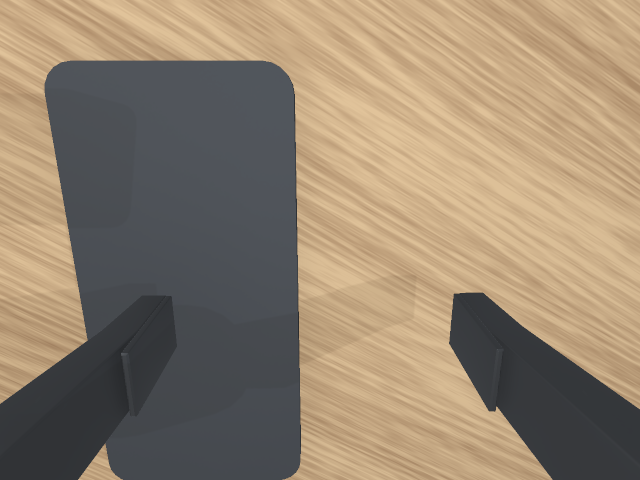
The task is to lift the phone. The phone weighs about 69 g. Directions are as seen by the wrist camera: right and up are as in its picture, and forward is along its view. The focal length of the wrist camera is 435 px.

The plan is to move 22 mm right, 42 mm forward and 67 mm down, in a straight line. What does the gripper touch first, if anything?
The phone
